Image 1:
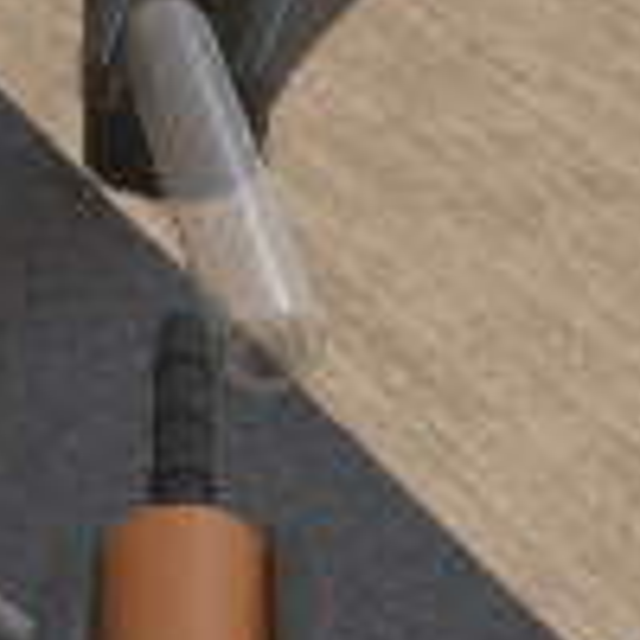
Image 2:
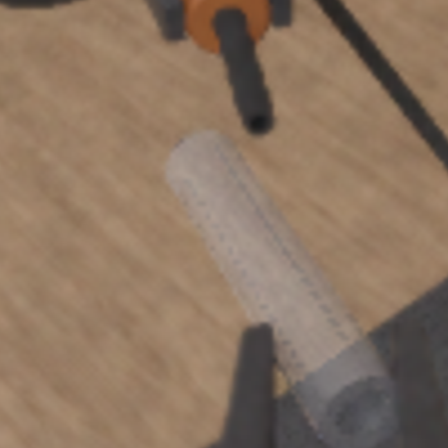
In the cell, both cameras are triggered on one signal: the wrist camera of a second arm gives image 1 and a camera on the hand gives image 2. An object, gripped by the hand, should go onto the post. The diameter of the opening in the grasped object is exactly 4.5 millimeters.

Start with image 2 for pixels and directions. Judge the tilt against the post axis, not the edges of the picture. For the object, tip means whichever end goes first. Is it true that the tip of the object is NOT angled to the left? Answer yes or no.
no

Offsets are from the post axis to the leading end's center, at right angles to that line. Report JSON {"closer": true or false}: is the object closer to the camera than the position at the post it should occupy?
{"closer": false}

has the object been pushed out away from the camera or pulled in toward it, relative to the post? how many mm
pushed out away from the camera, 2 mm

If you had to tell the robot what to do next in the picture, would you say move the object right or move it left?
I'd say move it right.

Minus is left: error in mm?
-7 mm
